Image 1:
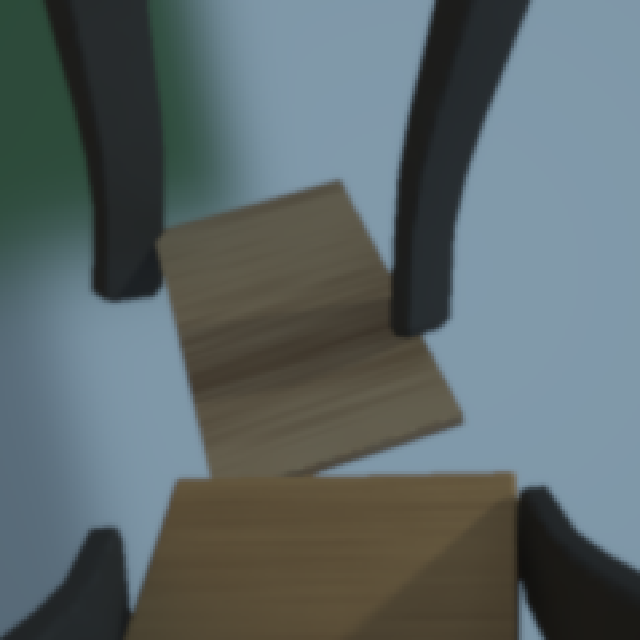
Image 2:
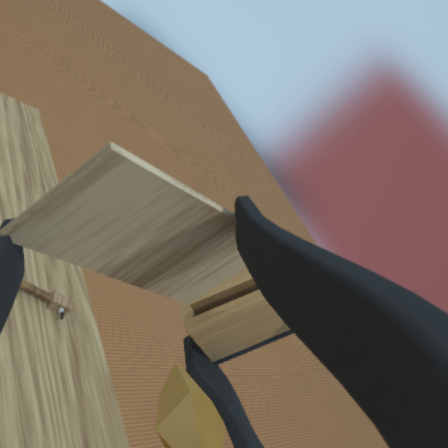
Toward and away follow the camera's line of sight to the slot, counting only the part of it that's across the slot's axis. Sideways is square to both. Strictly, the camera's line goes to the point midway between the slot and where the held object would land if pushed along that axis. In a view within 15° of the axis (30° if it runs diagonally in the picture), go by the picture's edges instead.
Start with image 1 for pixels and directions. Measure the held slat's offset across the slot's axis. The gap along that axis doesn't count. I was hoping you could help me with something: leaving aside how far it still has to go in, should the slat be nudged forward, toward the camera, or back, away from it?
forward

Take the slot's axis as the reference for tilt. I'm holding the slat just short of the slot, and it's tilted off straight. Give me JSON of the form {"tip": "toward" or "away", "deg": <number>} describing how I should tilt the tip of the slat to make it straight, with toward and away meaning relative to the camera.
{"tip": "away", "deg": 4}

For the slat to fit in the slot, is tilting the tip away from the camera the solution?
Yes

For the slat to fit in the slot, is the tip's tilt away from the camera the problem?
No

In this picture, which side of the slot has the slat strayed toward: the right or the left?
It has strayed toward the left.

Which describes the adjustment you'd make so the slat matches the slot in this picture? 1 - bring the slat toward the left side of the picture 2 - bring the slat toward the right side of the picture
2

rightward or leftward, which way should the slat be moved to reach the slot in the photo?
rightward

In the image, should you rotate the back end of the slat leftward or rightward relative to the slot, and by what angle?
Rightward, 21°

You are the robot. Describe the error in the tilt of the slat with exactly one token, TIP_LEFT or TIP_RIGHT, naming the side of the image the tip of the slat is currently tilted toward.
TIP_RIGHT
